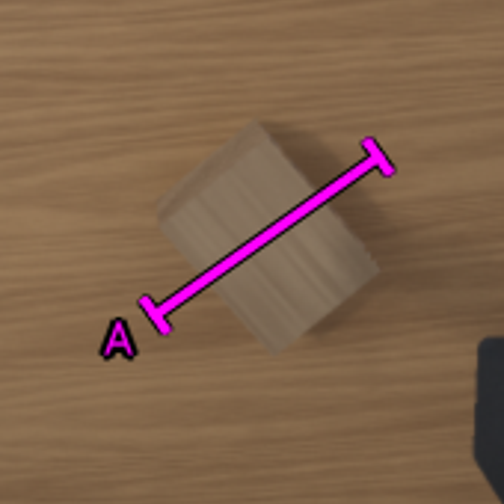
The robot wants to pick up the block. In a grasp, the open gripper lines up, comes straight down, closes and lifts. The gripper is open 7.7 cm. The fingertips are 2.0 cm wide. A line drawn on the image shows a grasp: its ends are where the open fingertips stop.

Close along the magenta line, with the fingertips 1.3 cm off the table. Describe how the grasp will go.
It's held firmly, and lifts cleanly.
